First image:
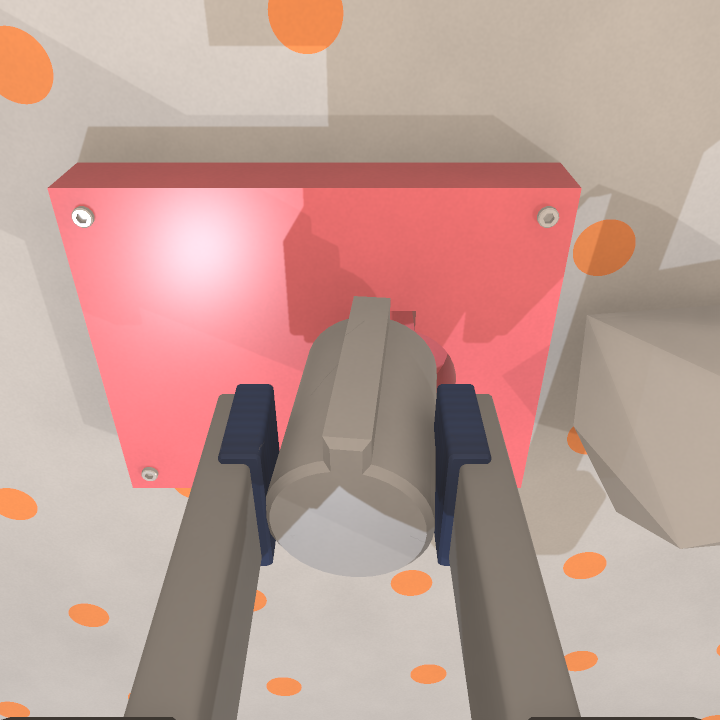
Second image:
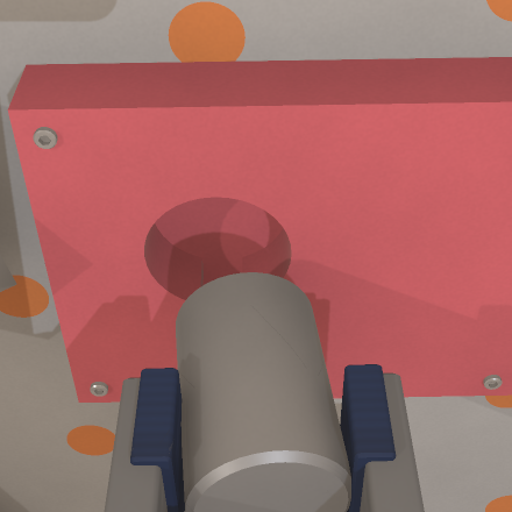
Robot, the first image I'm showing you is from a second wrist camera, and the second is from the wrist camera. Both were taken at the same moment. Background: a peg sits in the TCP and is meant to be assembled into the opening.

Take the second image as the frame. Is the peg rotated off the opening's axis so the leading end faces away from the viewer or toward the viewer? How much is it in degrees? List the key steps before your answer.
Leading end at (244, 319)
30 mm back along its center line: (262, 446)
If it were straight, that would be at (243, 450)
The difference has a component of 2.6 px toward the viewer
At about 3.52 px/mm, that's 2.6 / 3.52 = 0.7 mm
Its tail end leans asin(0.7 / 30) = 1° that way, so its leading end points away from the viewer
Answer: 1 degree away

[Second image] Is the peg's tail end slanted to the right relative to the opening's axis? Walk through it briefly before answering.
Leading end at (244, 319)
30 mm back along its center line: (262, 446)
If it were straight, that would be at (243, 450)
The difference has a component of 18.6 px to the right
At about 5.95 px/mm, that's 18.6 / 5.95 = 3.1 mm
Its tail end leans asin(3.1 / 30) = 6° that way, so its leading end points to the left
Answer: Yes

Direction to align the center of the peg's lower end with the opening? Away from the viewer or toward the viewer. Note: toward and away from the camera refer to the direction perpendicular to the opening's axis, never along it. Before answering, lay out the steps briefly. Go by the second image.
The second image: leading end at (244, 319), opening at (218, 254)
The first image: leading end at (371, 368), opening at (392, 382)
Let g be the gap along the axis, d the offset away from the second image's camera, and s the offset to the right in the second image
s ≈ 5.4 mm
In the second image it looks 12.4 mm out along the axis: 0.67 g + 0.74 d - 0.02 s = 12.4
In the first image it looks -3.2 mm out along the axis: 0.6 g - 0.79 d - 0.11 s = -3.2
Solving: g = 8.2 mm, d = 9.5 mm
Answer: Toward

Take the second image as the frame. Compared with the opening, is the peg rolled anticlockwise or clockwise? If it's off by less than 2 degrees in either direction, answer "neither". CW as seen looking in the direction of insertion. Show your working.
Across its leading end, its midline runs from (182, 325) to (305, 313)
Matched to the opening, that would run from (182, 325) to (305, 313)
So it's rolled about 0°
Answer: neither
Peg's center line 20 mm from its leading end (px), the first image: (361, 433)
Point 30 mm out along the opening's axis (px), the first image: (399, 477)
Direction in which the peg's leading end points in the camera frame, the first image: [0.11, -0.58, 0.81]
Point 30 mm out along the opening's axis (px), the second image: (213, 375)
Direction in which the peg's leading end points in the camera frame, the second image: [-0.12, -0.62, 0.77]
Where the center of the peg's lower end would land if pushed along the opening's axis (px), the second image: (244, 290)
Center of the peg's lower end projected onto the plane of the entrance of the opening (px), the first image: (371, 346)
